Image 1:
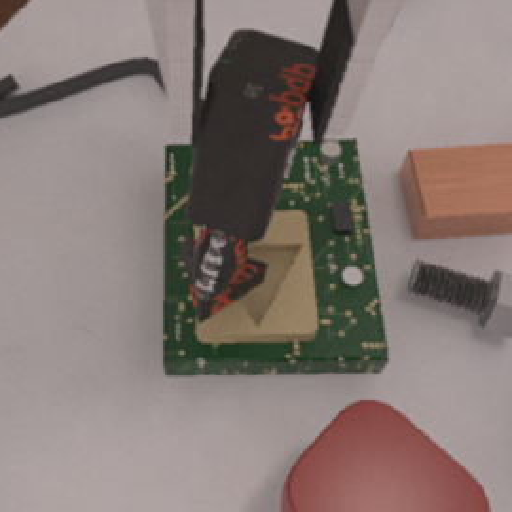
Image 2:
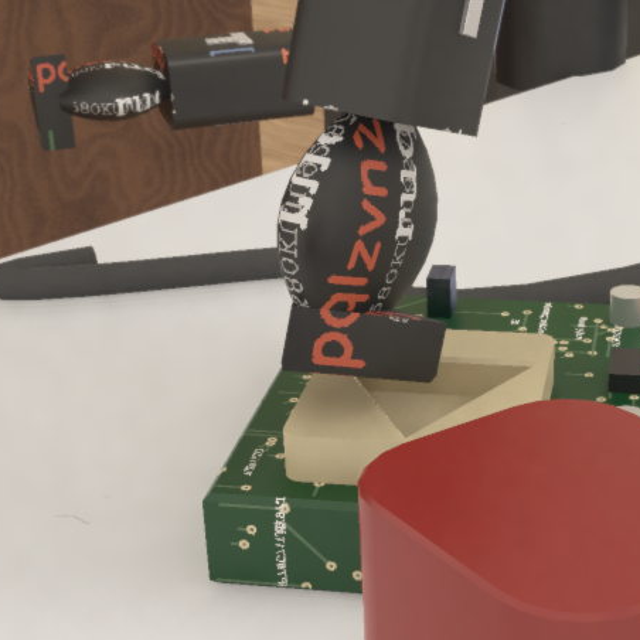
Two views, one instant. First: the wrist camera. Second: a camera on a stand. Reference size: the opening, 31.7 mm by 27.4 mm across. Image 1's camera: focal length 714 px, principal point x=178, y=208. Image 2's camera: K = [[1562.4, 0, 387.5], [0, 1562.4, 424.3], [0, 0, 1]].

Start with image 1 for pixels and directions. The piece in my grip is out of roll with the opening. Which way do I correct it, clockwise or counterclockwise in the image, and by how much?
Counterclockwise, by 20°.
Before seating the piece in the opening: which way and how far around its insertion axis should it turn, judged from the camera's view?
counterclockwise 20°
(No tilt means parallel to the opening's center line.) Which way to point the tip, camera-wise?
Away from the camera.
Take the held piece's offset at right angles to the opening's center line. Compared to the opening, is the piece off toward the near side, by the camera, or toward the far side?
Toward the near side, 9.0 mm.
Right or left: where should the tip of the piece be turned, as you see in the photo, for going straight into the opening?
right
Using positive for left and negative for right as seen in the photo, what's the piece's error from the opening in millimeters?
+11.9 mm
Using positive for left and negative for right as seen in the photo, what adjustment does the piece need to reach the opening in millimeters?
-11.9 mm
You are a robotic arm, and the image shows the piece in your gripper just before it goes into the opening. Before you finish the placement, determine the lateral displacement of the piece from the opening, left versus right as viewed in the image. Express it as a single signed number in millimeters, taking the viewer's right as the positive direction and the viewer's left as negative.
-11.9 mm
